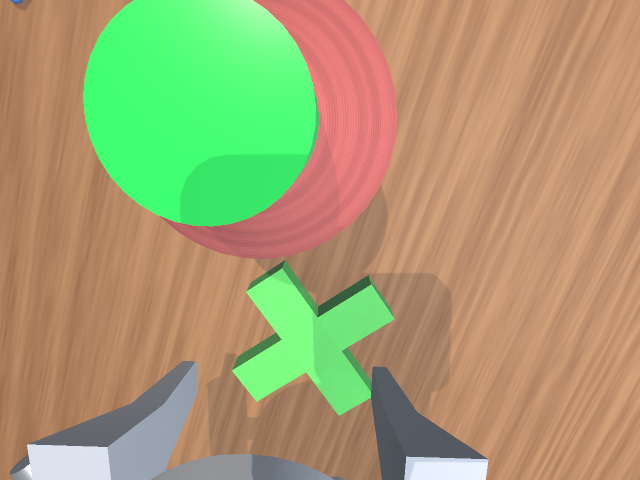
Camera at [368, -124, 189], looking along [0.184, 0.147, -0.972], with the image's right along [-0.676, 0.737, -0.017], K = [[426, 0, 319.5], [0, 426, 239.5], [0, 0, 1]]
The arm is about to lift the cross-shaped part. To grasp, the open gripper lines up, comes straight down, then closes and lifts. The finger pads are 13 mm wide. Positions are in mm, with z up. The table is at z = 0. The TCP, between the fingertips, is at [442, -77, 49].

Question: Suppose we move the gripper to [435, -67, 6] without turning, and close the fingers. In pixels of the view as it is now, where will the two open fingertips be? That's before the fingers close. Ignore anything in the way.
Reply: [251, 328] and [388, 332]

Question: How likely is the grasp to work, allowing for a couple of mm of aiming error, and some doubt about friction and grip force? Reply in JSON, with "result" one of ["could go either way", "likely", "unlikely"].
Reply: {"result": "likely"}

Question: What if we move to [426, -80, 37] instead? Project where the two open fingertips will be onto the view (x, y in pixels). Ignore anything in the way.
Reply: [225, 327] and [390, 332]

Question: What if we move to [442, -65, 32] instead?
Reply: [232, 371] and [388, 375]
